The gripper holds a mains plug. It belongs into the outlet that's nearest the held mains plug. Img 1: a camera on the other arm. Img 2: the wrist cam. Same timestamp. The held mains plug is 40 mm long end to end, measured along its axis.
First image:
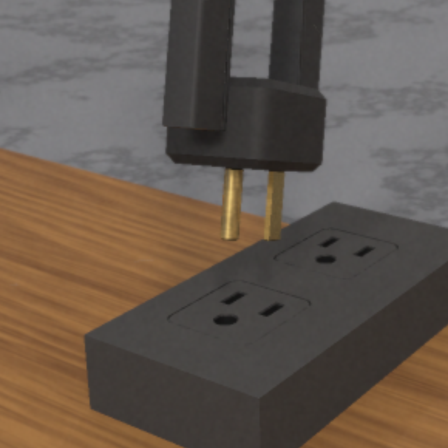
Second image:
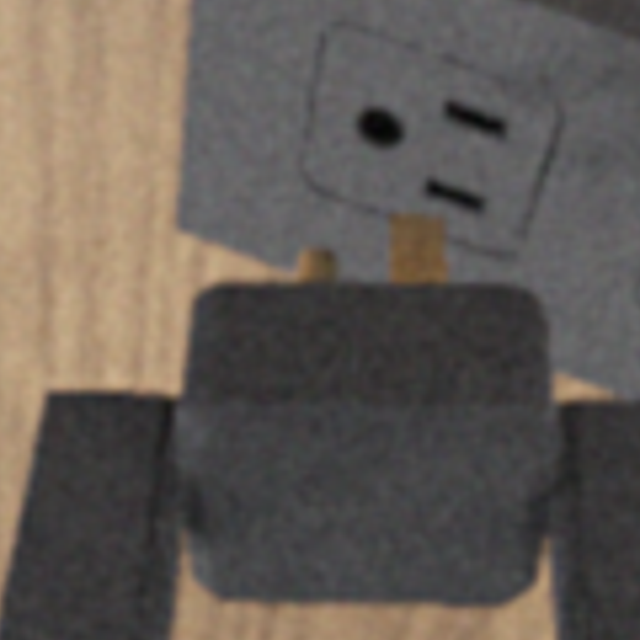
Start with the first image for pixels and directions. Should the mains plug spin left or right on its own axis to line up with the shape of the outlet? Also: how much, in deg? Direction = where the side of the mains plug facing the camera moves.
9° left

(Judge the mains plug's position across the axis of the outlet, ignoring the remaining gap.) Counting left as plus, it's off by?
-0.7 mm

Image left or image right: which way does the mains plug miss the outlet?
Image right

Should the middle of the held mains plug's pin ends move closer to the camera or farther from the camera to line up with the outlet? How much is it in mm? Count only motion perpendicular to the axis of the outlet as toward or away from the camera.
0.3 mm farther

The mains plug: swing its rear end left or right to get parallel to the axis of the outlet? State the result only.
Left

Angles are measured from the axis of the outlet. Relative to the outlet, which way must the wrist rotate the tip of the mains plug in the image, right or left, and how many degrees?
Right, 6 degrees

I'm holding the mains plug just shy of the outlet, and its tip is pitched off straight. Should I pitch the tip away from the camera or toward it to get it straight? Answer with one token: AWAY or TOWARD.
AWAY
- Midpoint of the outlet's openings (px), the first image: [240, 310]
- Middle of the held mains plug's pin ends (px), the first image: [240, 239]
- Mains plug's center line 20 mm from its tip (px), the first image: [246, 161]
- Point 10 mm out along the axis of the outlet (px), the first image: [239, 276]
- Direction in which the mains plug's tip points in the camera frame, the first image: [-0.07, 1.00, -0.01]
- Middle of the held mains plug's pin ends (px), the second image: [370, 260]
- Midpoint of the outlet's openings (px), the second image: [425, 145]
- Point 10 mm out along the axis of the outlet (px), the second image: [398, 197]
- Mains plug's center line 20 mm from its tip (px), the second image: [368, 382]
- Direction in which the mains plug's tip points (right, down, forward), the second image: [0.00, -0.73, 0.68]
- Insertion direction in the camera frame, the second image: [0.33, -0.73, 0.60]
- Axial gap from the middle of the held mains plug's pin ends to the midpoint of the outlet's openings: 20.5 mm
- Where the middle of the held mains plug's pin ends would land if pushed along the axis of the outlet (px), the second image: [425, 150]
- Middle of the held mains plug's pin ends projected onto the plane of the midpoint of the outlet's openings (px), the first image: [243, 311]

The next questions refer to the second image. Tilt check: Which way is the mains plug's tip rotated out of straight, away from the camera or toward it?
The tip is rotated 10° away from the camera.

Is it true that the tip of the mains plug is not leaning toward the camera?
Yes

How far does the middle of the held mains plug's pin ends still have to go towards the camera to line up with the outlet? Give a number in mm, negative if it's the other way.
0.7
